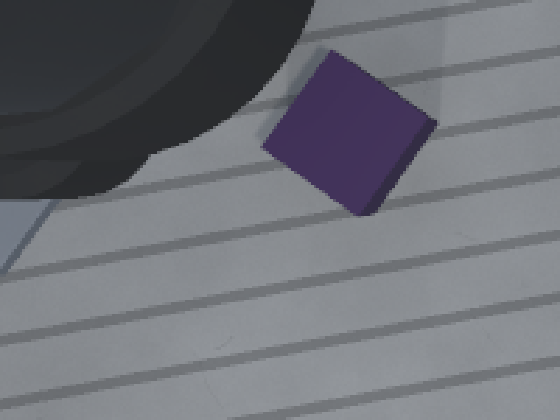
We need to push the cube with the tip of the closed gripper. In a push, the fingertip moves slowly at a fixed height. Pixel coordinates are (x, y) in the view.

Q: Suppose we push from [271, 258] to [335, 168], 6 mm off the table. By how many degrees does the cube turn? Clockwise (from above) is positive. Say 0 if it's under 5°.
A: 0
